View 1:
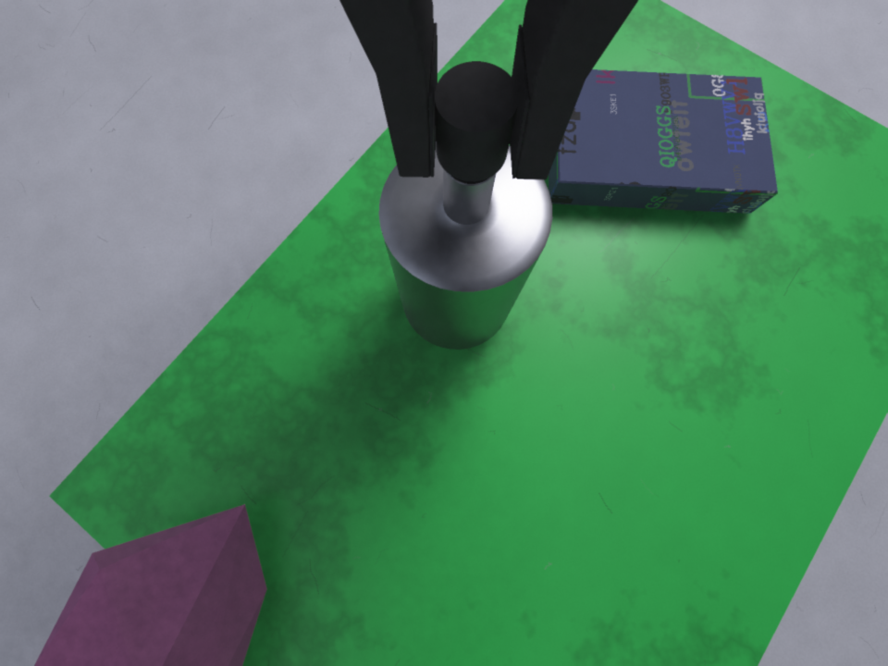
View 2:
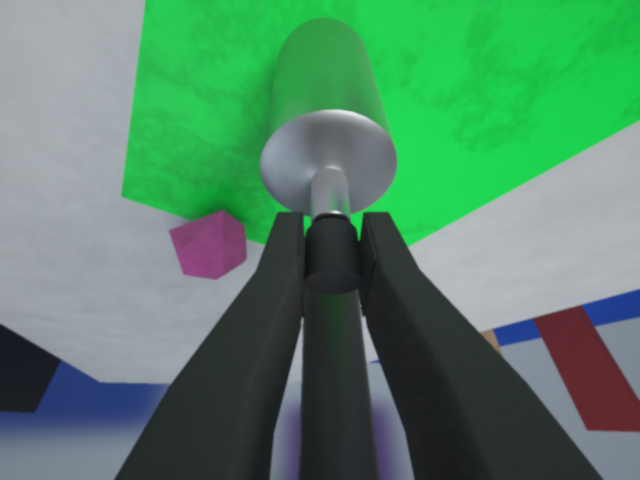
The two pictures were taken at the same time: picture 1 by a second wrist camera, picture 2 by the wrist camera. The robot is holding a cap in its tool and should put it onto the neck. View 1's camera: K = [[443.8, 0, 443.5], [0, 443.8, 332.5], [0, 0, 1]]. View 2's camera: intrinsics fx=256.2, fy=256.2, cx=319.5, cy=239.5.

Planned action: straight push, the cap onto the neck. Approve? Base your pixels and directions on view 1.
Yes. It's lined up and straight, so push it straight on.
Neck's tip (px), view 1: [470, 160]
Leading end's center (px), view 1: [471, 150]
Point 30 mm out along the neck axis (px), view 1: [483, 44]
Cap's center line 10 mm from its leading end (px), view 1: [474, 118]
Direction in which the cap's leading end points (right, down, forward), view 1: [0.00, 0.24, 0.97]
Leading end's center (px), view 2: [331, 234]
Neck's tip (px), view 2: [331, 225]
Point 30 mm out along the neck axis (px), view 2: [336, 325]
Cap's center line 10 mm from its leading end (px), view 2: [332, 264]
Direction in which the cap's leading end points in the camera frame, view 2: [-0.01, -0.82, 0.57]
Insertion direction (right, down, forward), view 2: [-0.02, -0.83, 0.56]
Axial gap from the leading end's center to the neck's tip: 3 mm
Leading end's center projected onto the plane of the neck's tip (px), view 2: [330, 225]
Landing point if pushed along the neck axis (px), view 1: [470, 160]
